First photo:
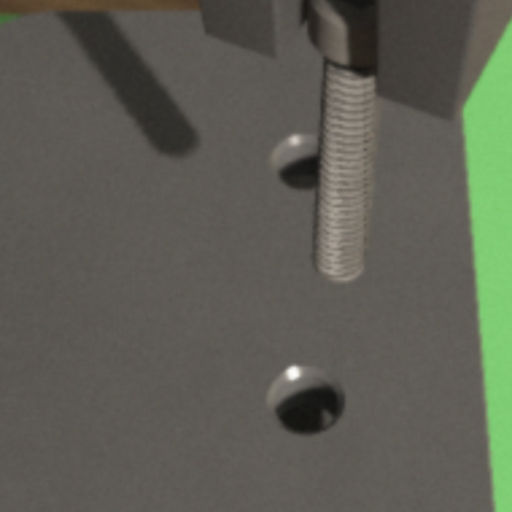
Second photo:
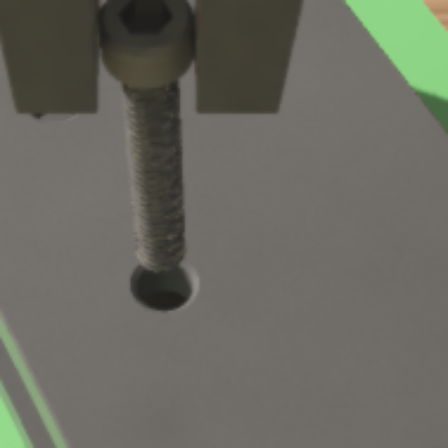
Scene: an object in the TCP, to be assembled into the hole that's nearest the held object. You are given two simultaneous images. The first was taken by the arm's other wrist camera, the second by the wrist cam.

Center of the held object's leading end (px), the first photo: [338, 261]
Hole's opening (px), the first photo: [306, 400]
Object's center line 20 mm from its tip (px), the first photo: [348, 144]
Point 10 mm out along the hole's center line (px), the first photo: [306, 354]
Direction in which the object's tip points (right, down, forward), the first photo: [-0.06, 0.66, 0.75]
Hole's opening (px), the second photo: [164, 283]
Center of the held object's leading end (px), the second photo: [160, 251]
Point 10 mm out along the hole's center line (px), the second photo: [163, 239]
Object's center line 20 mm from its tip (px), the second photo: [154, 151]
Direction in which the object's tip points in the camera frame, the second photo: [0.04, 0.60, 0.80]
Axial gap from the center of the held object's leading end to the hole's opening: 18.4 mm
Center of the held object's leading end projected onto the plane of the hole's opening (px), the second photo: [162, 333]
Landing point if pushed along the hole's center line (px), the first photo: [336, 351]
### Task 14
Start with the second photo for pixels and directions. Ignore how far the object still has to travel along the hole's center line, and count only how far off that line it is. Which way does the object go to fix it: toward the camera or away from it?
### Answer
Away from the camera, 7.4 mm.
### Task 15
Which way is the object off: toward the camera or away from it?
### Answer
Toward the camera, 7.4 mm.
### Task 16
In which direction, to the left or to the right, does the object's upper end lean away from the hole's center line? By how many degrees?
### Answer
Left, 1.4°
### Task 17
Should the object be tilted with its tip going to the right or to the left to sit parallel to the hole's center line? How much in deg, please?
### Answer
Left, 1.4°
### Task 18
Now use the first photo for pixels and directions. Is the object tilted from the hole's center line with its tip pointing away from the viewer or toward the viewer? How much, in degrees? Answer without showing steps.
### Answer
Toward, 0.8°
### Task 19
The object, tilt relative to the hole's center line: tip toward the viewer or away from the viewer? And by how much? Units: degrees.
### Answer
Toward, 0.8°
